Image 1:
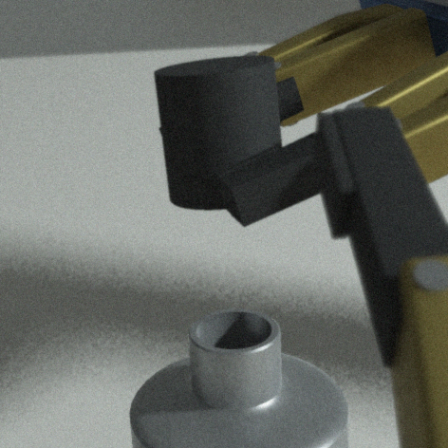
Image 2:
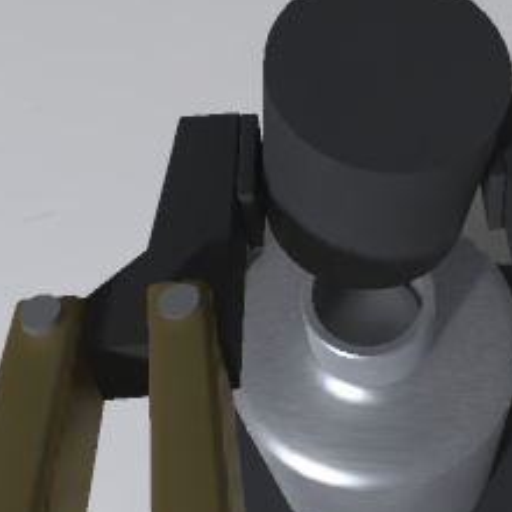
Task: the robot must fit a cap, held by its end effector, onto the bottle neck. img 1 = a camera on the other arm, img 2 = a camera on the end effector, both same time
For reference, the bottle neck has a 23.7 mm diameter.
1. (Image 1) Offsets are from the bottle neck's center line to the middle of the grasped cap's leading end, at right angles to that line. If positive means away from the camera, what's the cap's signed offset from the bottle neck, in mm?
+1.3 mm

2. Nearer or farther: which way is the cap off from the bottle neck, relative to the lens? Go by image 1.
Farther

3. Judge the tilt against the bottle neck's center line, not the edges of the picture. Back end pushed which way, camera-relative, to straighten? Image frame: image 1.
Toward the camera.

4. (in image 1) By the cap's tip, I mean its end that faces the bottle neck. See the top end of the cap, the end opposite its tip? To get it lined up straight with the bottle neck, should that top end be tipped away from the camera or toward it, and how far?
Toward the camera, 7 degrees.

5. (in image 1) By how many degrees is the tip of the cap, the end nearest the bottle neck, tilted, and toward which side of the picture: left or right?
3° to the right

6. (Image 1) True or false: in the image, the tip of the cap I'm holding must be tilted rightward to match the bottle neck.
False
